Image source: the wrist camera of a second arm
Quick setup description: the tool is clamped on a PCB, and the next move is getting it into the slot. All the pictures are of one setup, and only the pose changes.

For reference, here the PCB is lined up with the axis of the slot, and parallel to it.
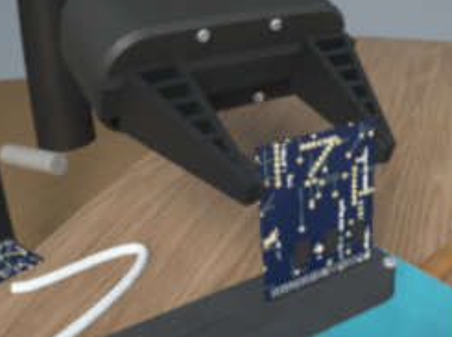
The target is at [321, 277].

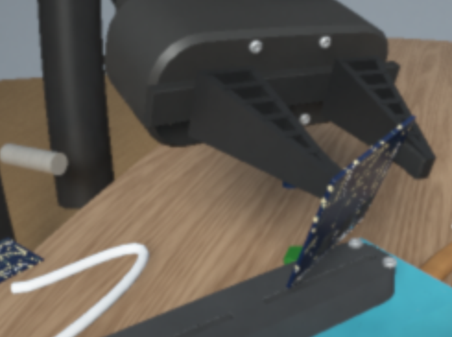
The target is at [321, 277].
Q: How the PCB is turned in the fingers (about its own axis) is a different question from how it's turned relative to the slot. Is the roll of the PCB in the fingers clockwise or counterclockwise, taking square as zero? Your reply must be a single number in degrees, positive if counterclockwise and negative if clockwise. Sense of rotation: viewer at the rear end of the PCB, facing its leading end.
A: 21
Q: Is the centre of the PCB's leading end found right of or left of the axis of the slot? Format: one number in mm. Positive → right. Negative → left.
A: 2.4

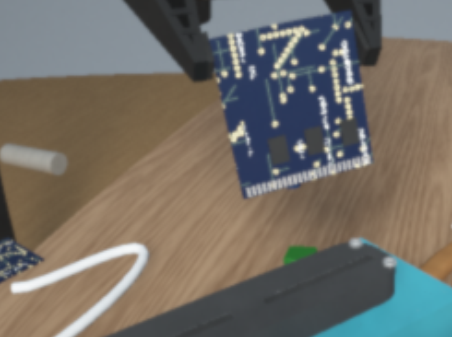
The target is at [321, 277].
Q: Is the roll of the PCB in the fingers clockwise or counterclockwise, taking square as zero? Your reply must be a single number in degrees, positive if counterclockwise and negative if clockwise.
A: -1
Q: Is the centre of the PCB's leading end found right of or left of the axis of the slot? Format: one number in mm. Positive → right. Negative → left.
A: -3.6

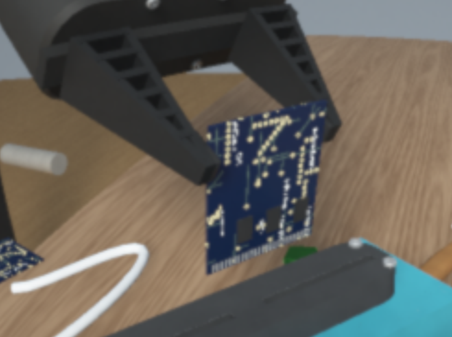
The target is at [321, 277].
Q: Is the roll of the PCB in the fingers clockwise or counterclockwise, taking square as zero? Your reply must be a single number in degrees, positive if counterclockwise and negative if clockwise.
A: -4
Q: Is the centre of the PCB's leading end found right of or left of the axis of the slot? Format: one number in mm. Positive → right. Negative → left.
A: -23.6

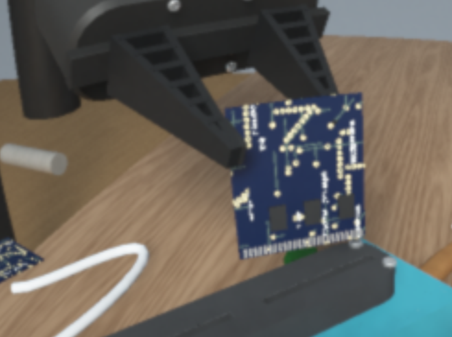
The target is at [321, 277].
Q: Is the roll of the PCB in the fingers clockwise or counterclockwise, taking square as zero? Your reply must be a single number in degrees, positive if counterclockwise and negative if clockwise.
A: -19
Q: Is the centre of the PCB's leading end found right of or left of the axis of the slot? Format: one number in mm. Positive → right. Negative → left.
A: -6.8

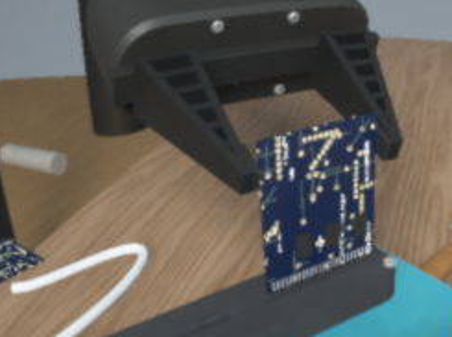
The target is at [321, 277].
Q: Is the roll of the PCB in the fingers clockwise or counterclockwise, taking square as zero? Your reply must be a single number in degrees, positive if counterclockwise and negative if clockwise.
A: 7
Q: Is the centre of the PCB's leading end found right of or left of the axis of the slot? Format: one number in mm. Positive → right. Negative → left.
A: 0.5

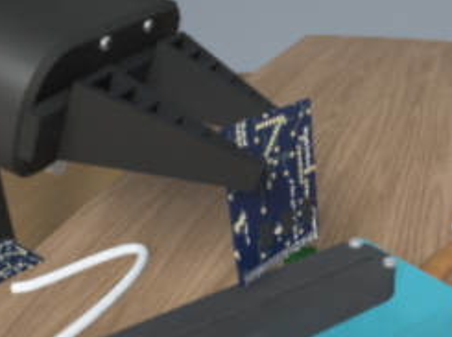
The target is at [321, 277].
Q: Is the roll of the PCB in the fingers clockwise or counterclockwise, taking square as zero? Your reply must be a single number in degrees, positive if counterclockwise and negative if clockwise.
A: -22
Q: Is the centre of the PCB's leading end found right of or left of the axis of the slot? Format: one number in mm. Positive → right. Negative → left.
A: -15.4

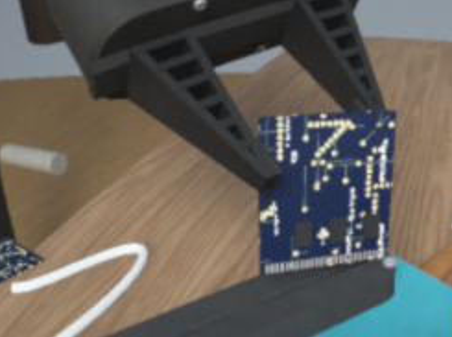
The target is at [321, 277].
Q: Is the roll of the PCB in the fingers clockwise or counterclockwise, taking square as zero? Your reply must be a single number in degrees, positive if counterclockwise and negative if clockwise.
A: -16
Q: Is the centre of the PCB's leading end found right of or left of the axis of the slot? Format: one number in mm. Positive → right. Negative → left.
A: 1.6
